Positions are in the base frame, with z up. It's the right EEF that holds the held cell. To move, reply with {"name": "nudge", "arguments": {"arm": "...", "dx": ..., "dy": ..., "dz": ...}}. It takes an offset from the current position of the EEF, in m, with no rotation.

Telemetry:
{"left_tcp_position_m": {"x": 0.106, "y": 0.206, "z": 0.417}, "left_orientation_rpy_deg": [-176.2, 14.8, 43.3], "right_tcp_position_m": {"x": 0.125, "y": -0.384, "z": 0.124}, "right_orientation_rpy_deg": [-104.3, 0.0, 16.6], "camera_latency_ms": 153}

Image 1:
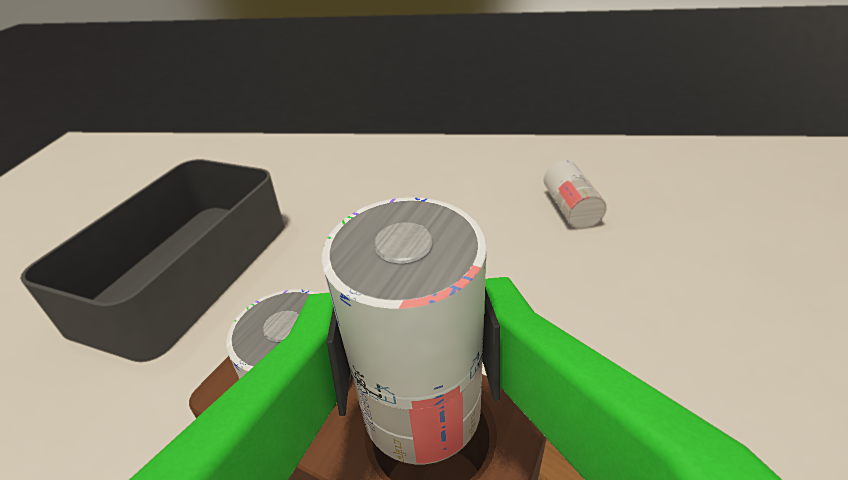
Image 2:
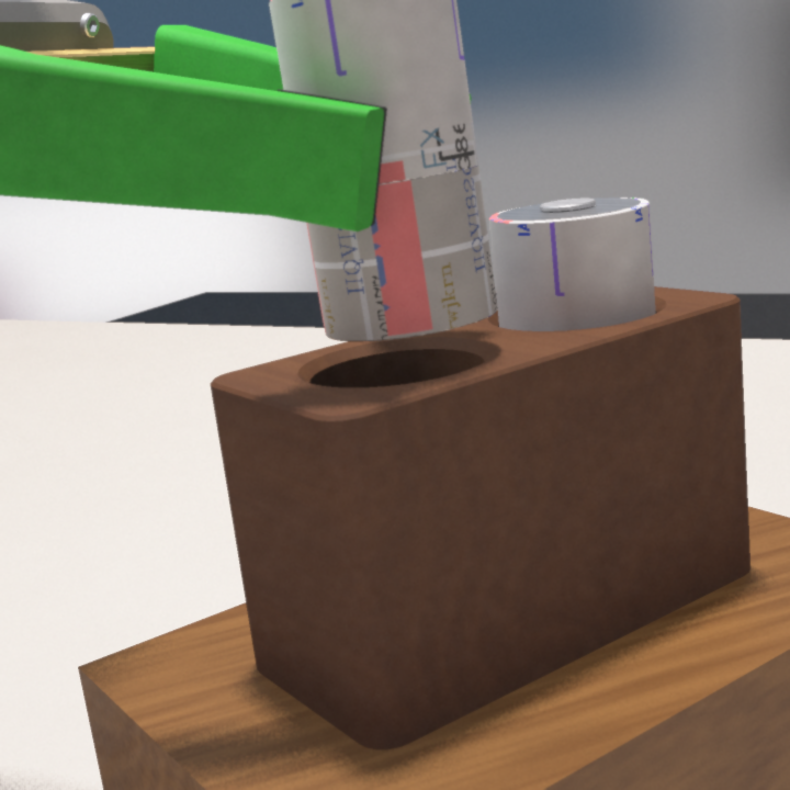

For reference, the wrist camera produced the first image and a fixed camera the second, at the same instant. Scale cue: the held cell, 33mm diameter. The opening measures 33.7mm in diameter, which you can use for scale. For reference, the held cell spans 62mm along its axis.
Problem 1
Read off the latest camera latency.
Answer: 153 ms
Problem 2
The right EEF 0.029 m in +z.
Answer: {"name": "nudge", "arguments": {"arm": "right", "dx": 0.000, "dy": 0.000, "dz": 0.029}}
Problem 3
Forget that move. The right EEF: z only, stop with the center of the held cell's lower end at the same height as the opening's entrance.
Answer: {"name": "nudge", "arguments": {"arm": "right", "dx": 0.000, "dy": 0.000, "dz": -0.007}}
